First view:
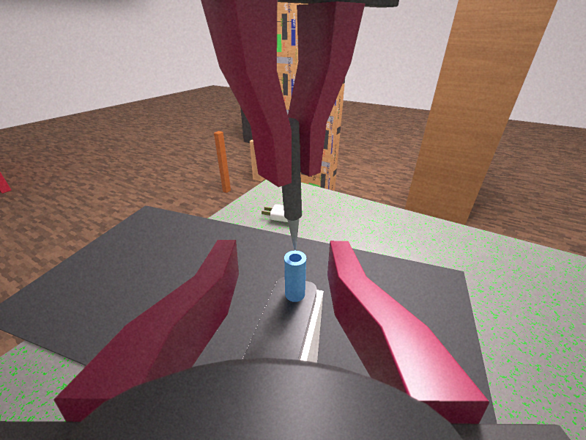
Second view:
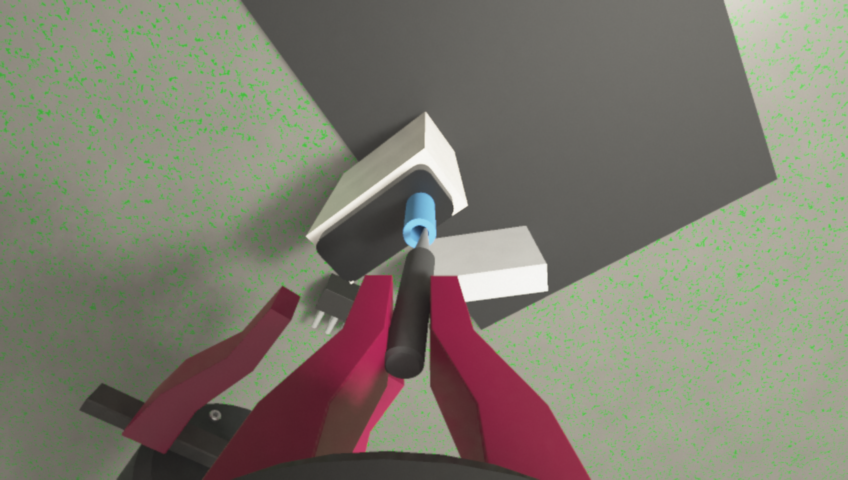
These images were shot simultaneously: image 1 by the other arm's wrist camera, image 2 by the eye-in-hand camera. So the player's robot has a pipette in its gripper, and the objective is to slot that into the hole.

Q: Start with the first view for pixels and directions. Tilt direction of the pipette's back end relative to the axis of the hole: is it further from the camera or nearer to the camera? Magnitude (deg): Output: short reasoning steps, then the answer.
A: If it were straight, the pipette would be seen about 50° from end-on
It's seen about 47° from end-on
Its back end leans 50 - 47 = 3° nearer to the camera, so its leading end points further from the camera
Answer: nearer, 3°
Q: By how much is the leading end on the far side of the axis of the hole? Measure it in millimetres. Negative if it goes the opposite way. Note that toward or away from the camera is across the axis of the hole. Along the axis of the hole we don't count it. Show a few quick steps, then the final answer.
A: The first view: leading end at (295, 248), hole at (295, 257)
The second view: leading end at (425, 229), hole at (419, 233)
Let g be the gap along the axis, d the offset away from the first view's camera, and s the offset to the right in the first view
s ≈ -0.2 mm
In the first view it looks 5.3 mm out along the axis: 0.75 g + 0.66 d = 5.3
In the second view it looks -1.8 mm out along the axis: 0.41 g - 0.73 d + 0.55 s = -1.8
Solving: g = 3.4 mm, d = 4.2 mm
Answer: 4.2
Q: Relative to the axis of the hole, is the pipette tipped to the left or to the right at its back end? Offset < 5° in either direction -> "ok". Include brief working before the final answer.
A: Leading end at (295, 248)
30 mm back along its center line: (292, 207)
If it were straight, that would be at (295, 205)
The difference has a component of 2.6 px to the left
At about 1.87 px/mm, that's 2.6 / 1.87 = 1.4 mm
Its back end leans asin(1.4 / 30) = 3° that way, so its leading end points to the right
Answer: ok
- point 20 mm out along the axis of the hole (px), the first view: (295, 230)
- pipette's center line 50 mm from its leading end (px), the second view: (413, 302)
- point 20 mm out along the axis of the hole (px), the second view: (418, 257)
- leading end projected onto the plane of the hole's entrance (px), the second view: (425, 226)
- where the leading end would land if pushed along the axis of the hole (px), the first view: (294, 253)
